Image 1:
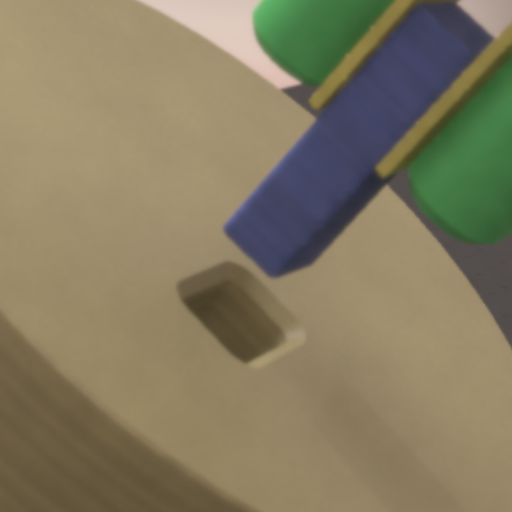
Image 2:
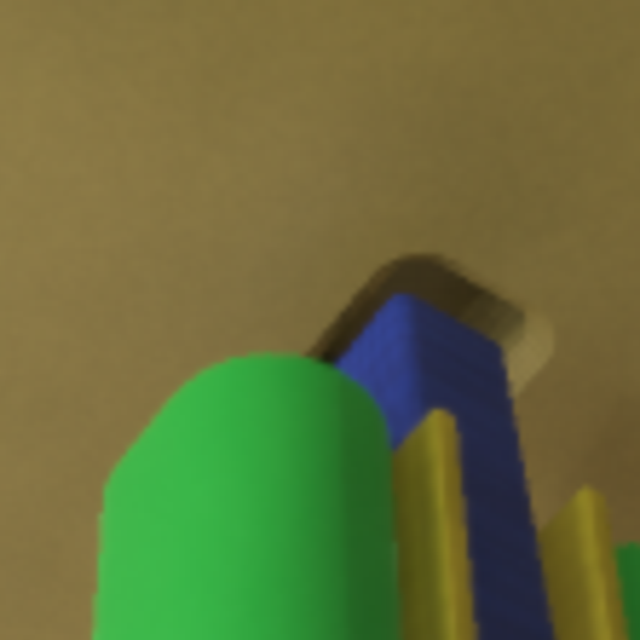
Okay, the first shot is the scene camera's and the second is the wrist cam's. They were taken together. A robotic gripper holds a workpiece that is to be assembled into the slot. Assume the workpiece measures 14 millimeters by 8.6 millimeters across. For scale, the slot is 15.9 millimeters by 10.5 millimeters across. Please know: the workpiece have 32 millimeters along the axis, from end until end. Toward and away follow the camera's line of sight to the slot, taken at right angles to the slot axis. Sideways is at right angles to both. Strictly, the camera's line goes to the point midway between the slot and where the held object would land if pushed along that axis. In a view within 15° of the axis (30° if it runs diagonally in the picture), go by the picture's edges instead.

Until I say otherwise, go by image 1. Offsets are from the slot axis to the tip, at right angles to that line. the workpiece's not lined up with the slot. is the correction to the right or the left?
to the right
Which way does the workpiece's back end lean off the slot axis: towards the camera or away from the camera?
away
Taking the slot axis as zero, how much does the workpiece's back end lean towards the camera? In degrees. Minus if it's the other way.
-4
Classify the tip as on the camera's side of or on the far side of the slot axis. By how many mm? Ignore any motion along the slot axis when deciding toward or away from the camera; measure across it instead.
far side, 3.1 mm
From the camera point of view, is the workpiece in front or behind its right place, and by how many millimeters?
Behind, 3.1 mm
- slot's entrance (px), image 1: (242, 312)
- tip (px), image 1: (267, 247)
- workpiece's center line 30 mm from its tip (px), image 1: (452, 41)
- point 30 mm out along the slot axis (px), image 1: (422, 119)
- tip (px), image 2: (389, 395)
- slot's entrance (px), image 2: (406, 380)
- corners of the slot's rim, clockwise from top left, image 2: (412, 262), (543, 335), (401, 488), (274, 424)
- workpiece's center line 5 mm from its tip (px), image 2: (394, 442)
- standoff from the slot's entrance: 6.6 mm
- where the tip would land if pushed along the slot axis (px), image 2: (385, 331)
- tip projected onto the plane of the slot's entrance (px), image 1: (231, 286)
